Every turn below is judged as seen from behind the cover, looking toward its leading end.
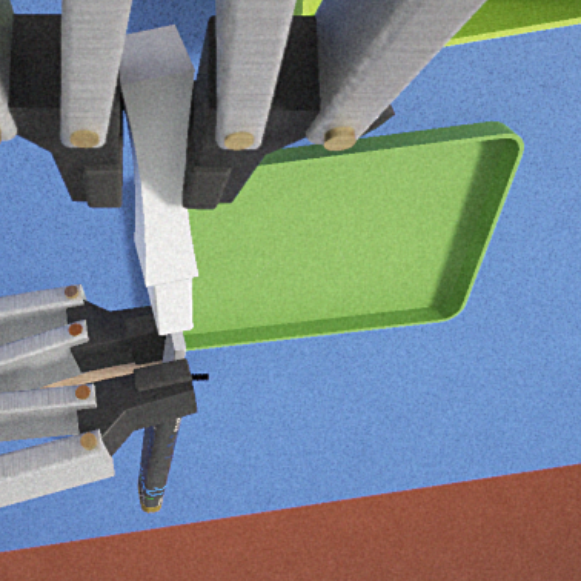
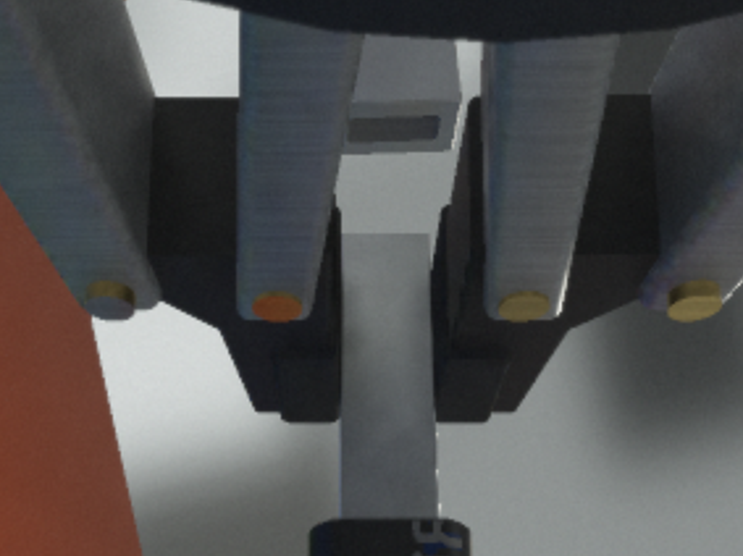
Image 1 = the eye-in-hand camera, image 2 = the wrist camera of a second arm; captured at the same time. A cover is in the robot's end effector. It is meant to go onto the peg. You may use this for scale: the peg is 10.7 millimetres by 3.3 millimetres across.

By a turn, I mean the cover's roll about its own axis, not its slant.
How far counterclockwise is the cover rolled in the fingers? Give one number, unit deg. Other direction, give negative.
10
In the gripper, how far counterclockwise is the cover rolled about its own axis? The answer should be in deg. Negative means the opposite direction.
10
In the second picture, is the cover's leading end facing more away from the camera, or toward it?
Toward
